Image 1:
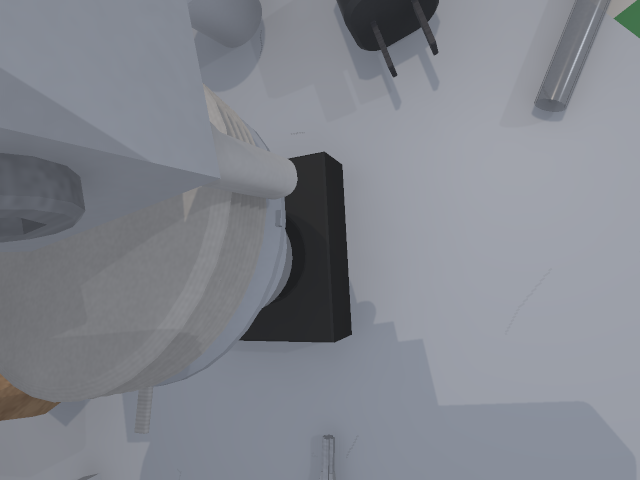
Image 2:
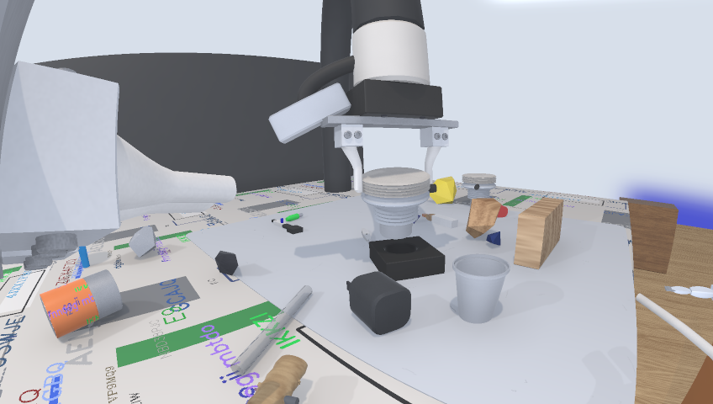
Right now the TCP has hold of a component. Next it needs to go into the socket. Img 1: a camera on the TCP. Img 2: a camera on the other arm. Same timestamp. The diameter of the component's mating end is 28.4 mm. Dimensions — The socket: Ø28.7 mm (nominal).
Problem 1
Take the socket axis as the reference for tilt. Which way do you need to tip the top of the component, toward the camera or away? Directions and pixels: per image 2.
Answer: away
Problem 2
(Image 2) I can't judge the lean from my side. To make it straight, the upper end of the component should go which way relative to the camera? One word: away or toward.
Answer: away
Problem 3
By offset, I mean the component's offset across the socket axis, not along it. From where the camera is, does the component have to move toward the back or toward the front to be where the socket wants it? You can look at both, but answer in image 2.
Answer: front
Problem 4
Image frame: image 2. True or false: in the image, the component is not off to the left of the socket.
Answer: False
